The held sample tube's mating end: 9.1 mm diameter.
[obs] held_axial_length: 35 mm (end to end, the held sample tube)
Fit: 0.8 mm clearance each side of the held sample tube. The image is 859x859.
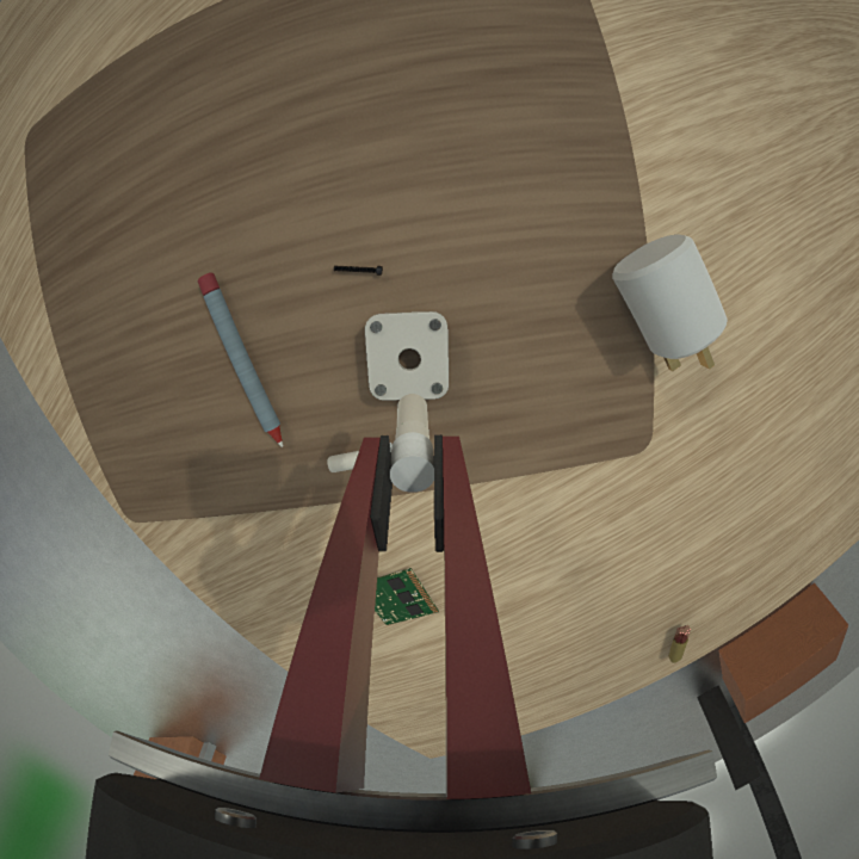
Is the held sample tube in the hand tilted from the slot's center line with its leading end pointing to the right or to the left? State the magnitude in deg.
Left, 3°

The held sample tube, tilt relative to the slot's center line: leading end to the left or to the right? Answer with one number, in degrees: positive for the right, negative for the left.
-3

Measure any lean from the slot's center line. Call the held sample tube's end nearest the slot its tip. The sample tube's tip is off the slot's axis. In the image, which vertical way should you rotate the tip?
Down
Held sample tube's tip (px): [412, 405]
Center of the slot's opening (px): [409, 360]
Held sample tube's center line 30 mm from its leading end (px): [412, 462]
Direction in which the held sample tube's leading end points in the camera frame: [-0.04, -0.52, 0.85]
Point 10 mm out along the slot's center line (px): [407, 365]

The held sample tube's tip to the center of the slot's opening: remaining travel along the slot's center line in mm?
Can't tell exactly when looking along the axis: roughly 54 to 74 mm. A look from the side would settle it.
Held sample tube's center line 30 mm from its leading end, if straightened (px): [405, 447]
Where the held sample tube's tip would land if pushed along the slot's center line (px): [420, 358]
